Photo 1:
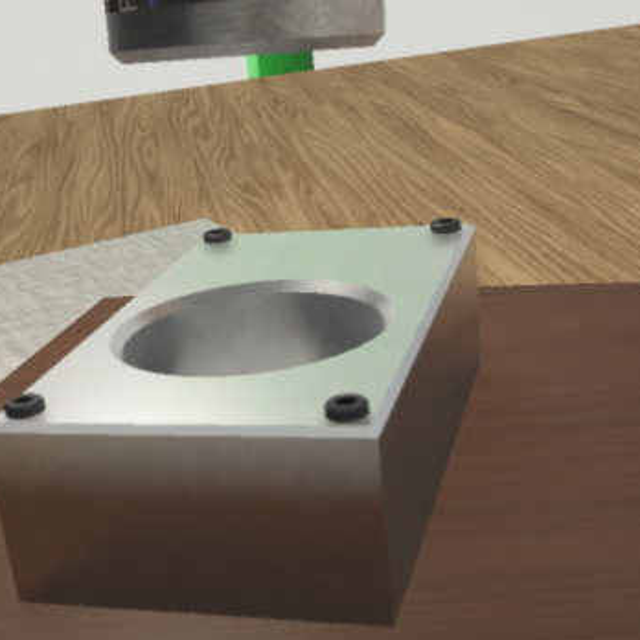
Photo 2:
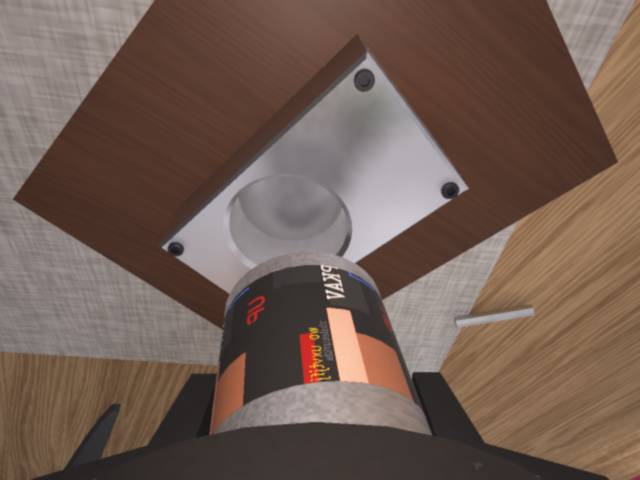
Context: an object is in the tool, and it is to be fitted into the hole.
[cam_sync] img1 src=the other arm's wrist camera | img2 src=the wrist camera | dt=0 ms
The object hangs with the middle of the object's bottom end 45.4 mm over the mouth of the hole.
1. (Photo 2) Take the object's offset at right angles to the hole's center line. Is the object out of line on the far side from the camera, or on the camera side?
On the camera side, 3.4 mm.

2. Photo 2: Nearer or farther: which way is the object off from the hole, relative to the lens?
Nearer

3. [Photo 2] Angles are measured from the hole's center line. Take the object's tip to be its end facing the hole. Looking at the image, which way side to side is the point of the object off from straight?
Left

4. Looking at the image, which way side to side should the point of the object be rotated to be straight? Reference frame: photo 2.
Right

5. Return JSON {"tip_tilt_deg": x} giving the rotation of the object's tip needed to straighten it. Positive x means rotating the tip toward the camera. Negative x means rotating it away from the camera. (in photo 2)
{"tip_tilt_deg": 4}

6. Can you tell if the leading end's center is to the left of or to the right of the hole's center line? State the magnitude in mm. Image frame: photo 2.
Right, 7.0 mm

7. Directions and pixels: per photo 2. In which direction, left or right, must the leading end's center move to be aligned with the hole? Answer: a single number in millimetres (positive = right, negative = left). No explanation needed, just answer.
-7.0

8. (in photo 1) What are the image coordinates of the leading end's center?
(247, 55)

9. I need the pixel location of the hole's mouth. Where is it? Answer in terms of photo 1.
(251, 323)

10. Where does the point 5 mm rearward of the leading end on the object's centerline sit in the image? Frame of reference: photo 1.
(245, 24)

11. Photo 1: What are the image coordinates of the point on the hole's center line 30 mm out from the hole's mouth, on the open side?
(230, 156)

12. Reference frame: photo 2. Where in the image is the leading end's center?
(303, 310)

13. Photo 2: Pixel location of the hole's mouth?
(288, 232)

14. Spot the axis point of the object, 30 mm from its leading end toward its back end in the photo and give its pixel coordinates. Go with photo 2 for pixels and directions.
(314, 397)

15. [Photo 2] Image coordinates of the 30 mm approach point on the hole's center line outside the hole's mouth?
(283, 283)

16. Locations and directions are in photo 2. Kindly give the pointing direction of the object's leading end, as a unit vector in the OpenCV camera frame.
[-0.11, -0.56, 0.82]

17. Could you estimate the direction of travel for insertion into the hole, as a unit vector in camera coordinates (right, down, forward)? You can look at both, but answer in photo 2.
[-0.01, -0.61, 0.79]

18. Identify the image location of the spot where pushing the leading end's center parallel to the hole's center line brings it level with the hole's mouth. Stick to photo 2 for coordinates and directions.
(306, 226)

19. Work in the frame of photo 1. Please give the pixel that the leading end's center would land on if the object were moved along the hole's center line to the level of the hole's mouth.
(276, 309)

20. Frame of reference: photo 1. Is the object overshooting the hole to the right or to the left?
right

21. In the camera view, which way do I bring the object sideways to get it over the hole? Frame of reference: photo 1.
To the left
